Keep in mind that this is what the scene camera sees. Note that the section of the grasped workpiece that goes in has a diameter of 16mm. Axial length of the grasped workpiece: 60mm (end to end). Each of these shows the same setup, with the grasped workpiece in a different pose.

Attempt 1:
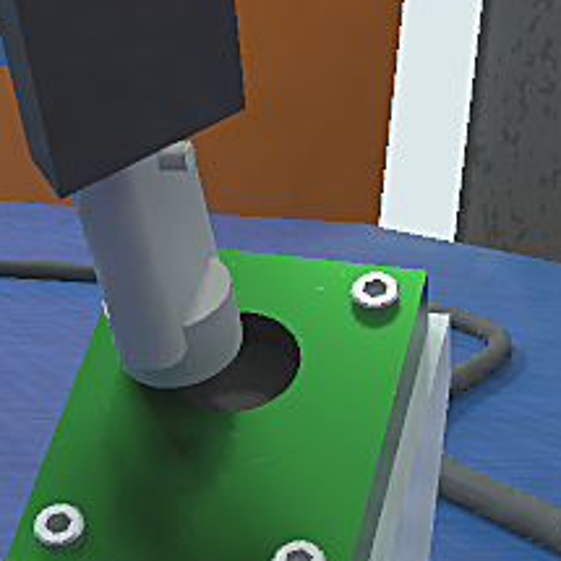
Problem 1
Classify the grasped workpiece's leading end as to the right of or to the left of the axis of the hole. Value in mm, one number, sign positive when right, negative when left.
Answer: -6.3
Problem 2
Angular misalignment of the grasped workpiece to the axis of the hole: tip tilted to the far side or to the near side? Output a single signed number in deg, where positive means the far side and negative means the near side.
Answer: -10
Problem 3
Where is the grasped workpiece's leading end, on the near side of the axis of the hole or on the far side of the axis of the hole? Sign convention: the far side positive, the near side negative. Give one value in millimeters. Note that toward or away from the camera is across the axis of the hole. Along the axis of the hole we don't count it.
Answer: 2.5
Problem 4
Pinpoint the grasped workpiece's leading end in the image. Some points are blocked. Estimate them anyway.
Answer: [181, 347]
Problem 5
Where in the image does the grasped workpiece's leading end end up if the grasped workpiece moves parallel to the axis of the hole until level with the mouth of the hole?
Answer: [183, 355]

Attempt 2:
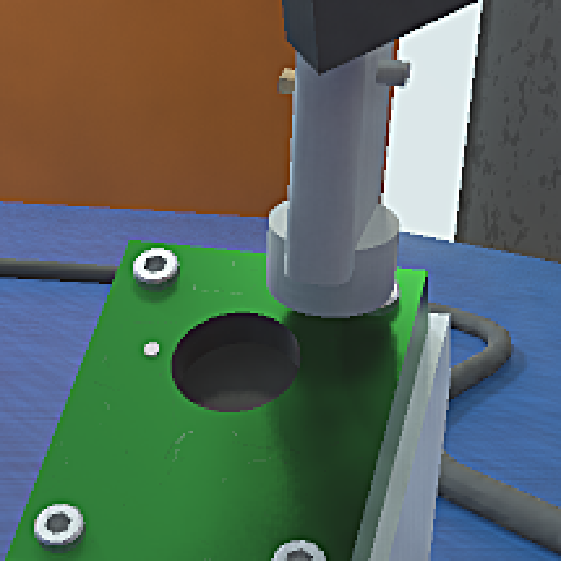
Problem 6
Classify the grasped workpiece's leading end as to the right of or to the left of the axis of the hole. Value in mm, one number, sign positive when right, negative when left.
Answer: 12.8
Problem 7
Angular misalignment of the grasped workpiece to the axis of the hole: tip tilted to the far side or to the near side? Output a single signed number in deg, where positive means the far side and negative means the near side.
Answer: -19
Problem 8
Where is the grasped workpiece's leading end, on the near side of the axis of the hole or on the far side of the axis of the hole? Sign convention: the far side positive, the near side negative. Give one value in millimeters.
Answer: 5.9
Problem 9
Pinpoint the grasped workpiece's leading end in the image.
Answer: [329, 287]
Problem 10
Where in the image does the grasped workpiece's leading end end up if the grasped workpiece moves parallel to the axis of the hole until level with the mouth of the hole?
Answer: [331, 312]
